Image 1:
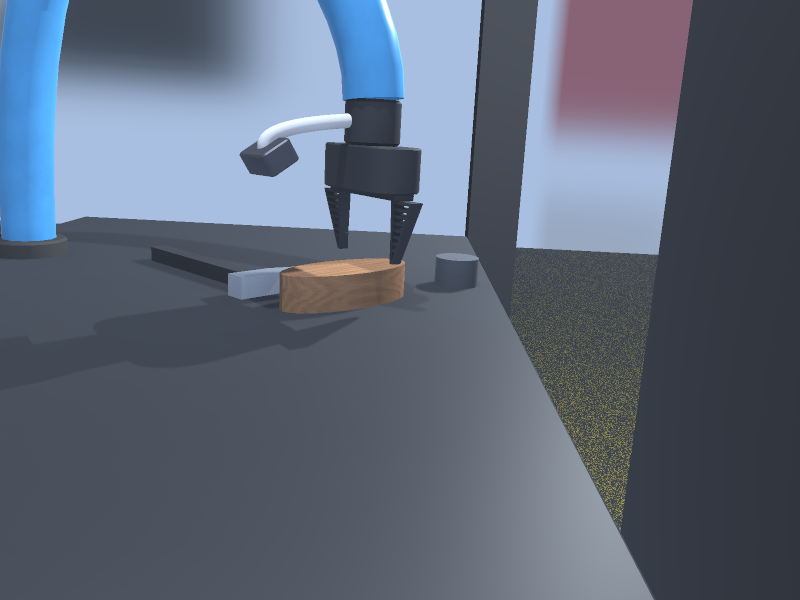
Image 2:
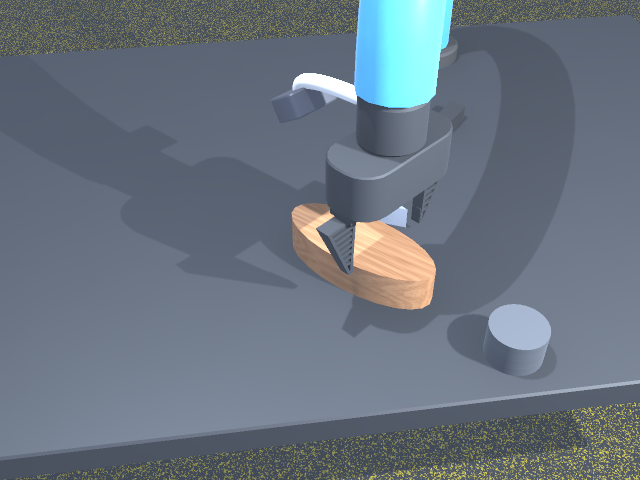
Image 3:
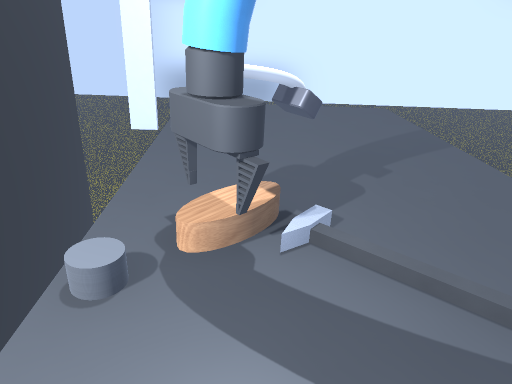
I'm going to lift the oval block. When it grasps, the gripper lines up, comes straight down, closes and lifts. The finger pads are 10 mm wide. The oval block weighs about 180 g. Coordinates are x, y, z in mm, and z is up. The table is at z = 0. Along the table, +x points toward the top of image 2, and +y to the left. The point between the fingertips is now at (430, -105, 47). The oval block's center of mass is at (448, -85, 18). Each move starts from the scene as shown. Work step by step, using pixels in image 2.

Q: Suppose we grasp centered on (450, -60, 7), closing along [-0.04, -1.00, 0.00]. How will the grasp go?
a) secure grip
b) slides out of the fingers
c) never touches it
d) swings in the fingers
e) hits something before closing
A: Open fingertips: (285, 260) and (380, 262)
Their height above the table: 7 mm
Way in: a finger hits the oval block at (383, 235).
Answer: e

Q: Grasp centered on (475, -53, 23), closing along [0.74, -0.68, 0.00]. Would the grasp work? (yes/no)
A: Open fingertips: (293, 255) and (356, 210)
Their height above the table: 23 mm
Way in: clear.
The fingers overlap it by 14 mm from their tips.
Width at the pads: 58 mm
Once gripped, the pads press on it about 15° from head-on.
Weight: about 180 g
Center of mass: (360, 254), 42 mm horizontally from the middle of where it's gripped
The pads can hold that.
Answer: yes

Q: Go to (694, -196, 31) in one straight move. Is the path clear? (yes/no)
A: Path of the gripper's tip: (383, 244) to (445, 106)
Height above the table: 47 mm to 31 mm
Nothing is in the way.
Answer: yes

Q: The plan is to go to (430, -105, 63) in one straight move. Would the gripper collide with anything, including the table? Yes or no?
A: Path of the gripper's tip: (383, 244) to (384, 231)
Height above the table: 47 mm to 63 mm
Nothing is in the way.
Answer: No

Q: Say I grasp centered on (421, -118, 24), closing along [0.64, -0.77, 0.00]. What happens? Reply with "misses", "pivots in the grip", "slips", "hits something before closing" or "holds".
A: Open fingertips: (360, 291) and (431, 247)
Their height above the table: 24 mm
Way in: clear.
The fingers overlap it by 13 mm from their tips.
Width at the pads: 59 mm
Once gripped, the pads press on it about 15° from head-on.
Weight: about 180 g
Center of mass: (360, 254), 42 mm horizontally from the middle of where it's gripped
The pads can hold that.
Answer: holds

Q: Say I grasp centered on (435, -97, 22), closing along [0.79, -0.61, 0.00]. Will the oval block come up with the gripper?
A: Open fingertips: (343, 287) and (399, 234)
Their height above the table: 22 mm
Way in: clear.
The fingers overlap it by 14 mm from their tips.
Width at the pads: 66 mm
Once gripped, the pads press on it head-on.
Weight: about 180 g
Center of mass: (360, 254), 17 mm horizontally from the middle of where it's gripped
The pads can hold that.
Answer: Yes
